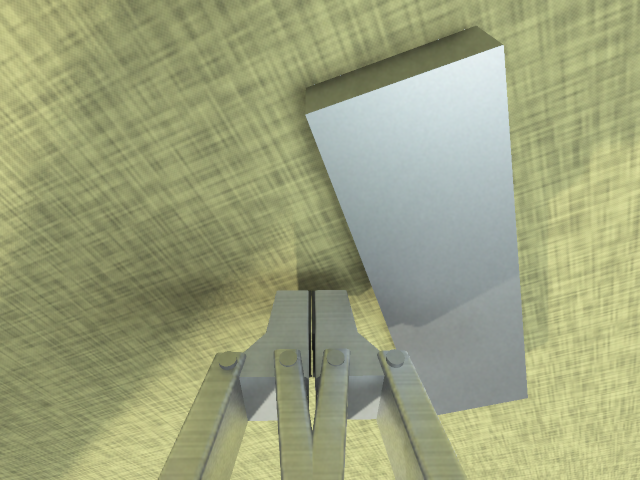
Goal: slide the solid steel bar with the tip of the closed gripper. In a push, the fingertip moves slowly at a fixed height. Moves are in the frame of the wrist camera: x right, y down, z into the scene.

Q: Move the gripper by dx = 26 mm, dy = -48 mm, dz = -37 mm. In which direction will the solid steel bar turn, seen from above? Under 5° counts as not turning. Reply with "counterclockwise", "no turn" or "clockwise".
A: clockwise

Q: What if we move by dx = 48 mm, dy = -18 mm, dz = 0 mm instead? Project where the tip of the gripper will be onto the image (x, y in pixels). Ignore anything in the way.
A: [462, 258]
